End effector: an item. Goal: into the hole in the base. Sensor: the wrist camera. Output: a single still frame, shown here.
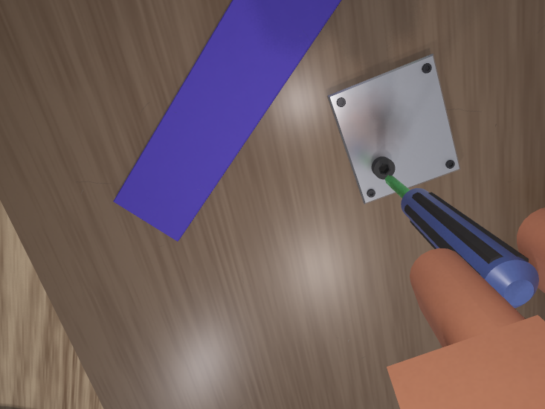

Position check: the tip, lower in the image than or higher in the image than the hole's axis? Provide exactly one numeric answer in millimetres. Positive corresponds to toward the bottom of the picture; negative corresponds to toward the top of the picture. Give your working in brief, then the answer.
Tip at [389, 179], hole at [384, 169]
Gap along the axis ≈ 10.8 mm
Pushed straight in, it lands at [384, 175]
Its miss has a component of 6.0 px toward the bottom of the picture
Scale that way ≈ 1.85 px/mm
Offset = 6.0 / 1.85 = 3.2 mm
=> 3.2
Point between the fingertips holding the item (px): [492, 266]
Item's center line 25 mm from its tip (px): [403, 191]
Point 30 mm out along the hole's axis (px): [400, 181]
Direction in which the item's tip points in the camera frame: [-0.02, -0.32, 0.95]
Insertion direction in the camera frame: [-0.02, -0.32, 0.95]
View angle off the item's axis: 19°
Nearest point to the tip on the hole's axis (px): [389, 173]
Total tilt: 0°
